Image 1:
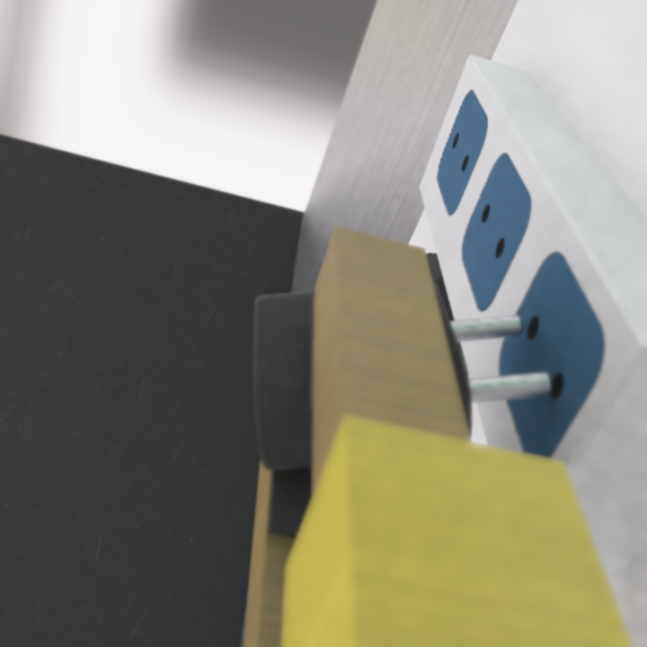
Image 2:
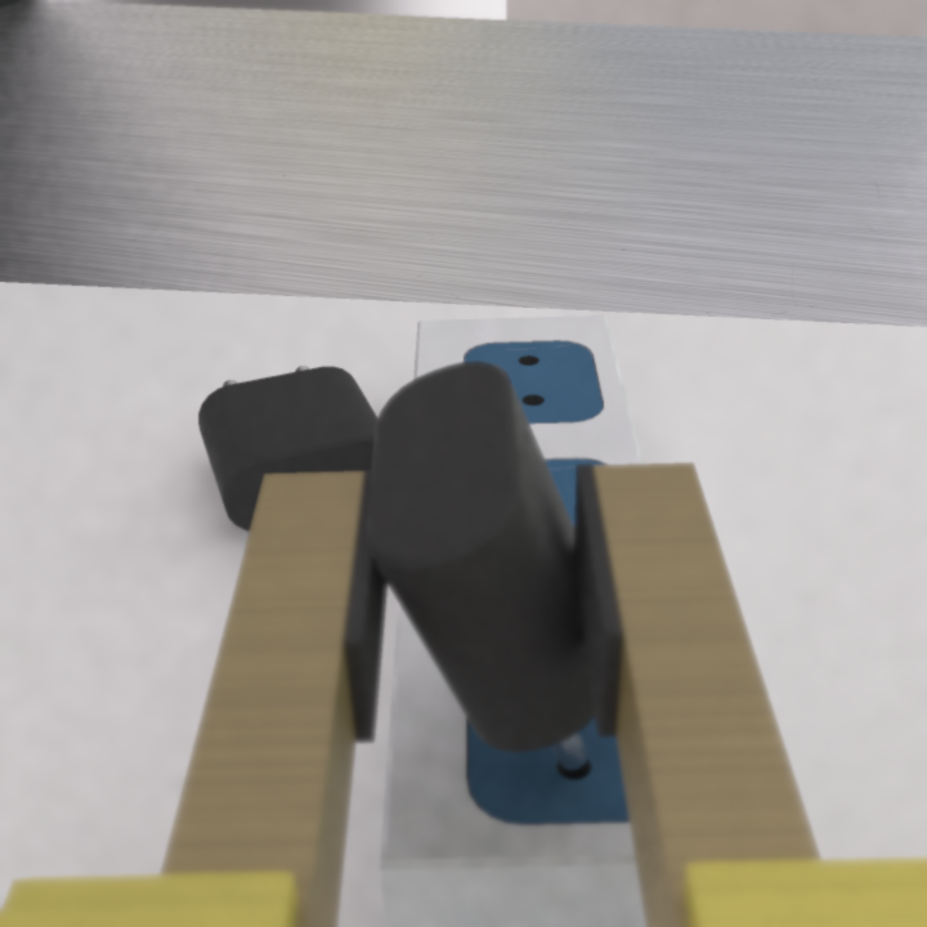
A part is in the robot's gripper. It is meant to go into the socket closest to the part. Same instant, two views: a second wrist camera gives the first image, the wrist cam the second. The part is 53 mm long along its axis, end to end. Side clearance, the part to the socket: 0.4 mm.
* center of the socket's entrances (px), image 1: [544, 355]
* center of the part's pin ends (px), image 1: [533, 353]
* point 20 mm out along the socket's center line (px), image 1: [447, 332]
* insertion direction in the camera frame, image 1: [0.96, 0.22, 0.16]
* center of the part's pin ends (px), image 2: [569, 708]
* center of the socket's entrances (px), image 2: [568, 718]
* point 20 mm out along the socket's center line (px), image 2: [571, 621]
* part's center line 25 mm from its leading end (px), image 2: [514, 599]
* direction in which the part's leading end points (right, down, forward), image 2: [0.36, 0.74, 0.57]
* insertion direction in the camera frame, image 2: [0.03, 0.83, 0.56]
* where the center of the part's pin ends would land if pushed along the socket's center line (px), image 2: [568, 718]
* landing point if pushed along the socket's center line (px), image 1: [544, 355]

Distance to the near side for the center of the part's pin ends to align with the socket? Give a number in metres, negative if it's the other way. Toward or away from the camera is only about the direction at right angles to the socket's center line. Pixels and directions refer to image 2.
0.000

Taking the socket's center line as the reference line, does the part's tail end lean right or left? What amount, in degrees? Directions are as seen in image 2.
19° left

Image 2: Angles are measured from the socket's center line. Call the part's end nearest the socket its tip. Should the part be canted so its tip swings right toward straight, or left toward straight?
Left

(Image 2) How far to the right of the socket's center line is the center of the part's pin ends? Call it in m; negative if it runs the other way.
0.000

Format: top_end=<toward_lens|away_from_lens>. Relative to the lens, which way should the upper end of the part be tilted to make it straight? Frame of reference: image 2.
top_end=away_from_lens

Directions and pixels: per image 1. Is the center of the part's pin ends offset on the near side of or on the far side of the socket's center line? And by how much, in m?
0.000 m

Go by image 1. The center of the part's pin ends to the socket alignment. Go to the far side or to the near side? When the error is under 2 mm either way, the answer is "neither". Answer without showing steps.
neither
